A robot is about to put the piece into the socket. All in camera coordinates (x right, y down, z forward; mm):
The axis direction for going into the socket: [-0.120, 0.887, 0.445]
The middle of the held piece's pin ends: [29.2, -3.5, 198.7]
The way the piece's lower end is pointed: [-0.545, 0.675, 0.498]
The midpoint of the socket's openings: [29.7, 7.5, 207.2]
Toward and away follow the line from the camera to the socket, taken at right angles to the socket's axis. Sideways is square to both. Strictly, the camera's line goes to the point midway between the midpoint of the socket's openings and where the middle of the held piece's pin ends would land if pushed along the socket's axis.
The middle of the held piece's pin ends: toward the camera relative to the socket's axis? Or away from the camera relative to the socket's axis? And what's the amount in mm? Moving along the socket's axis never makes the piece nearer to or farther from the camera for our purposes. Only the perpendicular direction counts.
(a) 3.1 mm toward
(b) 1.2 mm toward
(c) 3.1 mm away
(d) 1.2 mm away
a
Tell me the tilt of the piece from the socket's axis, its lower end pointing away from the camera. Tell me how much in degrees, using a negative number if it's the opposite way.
3
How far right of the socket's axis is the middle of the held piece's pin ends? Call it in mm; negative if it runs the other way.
-1.5
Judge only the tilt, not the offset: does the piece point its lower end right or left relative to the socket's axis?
Left
